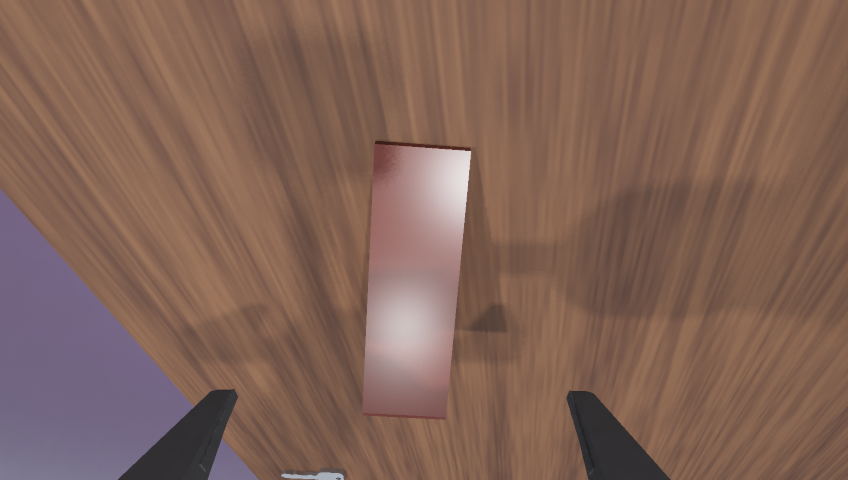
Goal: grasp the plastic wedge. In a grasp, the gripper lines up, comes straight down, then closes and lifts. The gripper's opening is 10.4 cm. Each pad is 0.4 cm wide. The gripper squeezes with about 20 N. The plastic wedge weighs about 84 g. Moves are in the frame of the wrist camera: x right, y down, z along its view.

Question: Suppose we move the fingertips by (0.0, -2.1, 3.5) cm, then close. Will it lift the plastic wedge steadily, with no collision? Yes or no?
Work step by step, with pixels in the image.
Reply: Open fingertips: (277, 307) and (535, 307)
Their height above the table: 2.6 cm
Way in: clear.
The fingers overlap it by 0.6 cm from their tips.
Width at the pads: 3.4 cm
Once gripped, the pads press on it head-on.
Weight: about 84 g
Center of mass: (411, 302), 0.7 cm horizontally from the middle of where it's gripped
The pads can hold that.
Answer: Yes

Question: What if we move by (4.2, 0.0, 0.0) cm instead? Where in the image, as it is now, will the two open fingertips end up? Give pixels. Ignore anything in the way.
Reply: (368, 392) and (701, 394)

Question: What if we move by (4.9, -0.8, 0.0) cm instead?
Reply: (390, 367) and (723, 368)

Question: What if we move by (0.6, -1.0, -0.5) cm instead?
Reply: (249, 366) and (594, 367)

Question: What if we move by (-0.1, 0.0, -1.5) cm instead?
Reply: (207, 413) and (582, 415)

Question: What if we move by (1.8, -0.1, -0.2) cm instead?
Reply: (290, 390) and (627, 391)

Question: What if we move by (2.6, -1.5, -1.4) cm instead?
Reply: (304, 358) and (678, 360)

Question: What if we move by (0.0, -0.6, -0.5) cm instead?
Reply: (228, 379) and (573, 381)
